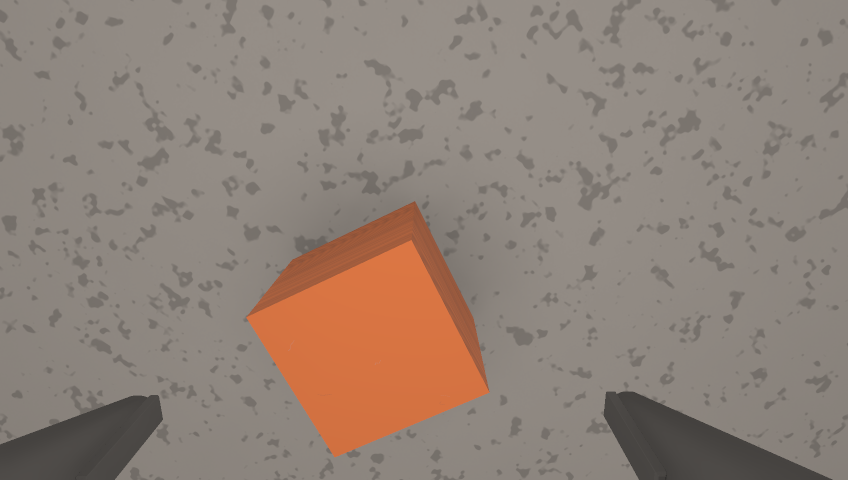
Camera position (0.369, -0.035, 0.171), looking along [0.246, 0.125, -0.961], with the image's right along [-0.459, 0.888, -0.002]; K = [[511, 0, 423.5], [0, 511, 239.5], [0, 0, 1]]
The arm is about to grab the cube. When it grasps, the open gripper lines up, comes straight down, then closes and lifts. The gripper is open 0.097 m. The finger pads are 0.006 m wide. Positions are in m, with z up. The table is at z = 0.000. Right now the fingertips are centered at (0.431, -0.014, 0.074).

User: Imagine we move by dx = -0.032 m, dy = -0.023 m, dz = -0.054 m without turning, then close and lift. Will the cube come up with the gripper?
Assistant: No

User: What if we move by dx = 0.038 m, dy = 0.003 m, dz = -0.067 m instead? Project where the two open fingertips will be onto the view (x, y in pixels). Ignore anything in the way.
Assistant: (226, 381) and (492, 379)
